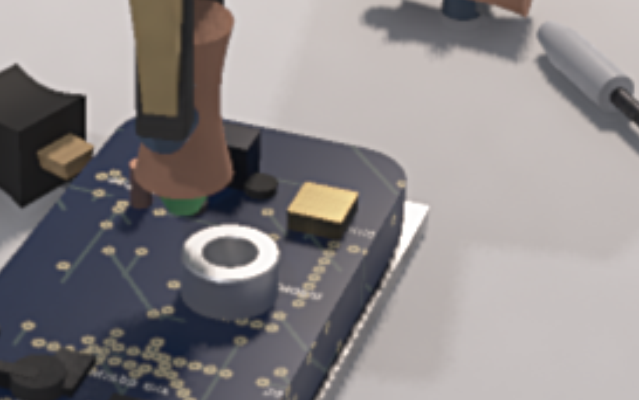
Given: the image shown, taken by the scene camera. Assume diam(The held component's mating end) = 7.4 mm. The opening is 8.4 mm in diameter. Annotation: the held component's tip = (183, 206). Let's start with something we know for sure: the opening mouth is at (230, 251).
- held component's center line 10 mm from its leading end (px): (183, 149)
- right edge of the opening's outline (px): (258, 251)
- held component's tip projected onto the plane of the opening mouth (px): (183, 233)
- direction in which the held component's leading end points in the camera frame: [-0.02, 0.89, 0.46]
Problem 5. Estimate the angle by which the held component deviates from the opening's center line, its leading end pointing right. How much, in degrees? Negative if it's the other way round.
0.0
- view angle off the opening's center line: 55.7 degrees
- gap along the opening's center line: 4.8 mm
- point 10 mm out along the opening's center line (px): (231, 194)
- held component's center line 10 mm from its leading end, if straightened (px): (183, 149)
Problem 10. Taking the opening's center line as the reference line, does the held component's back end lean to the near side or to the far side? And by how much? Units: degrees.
0.0 degrees
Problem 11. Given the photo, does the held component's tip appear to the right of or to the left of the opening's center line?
left
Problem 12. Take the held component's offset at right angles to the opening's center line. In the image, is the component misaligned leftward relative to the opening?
Yes
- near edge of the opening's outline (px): (230, 268)
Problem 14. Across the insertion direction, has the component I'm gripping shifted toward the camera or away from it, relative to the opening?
It has shifted away from the camera.
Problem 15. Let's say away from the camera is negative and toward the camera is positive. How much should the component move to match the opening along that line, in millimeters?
+4.8 mm
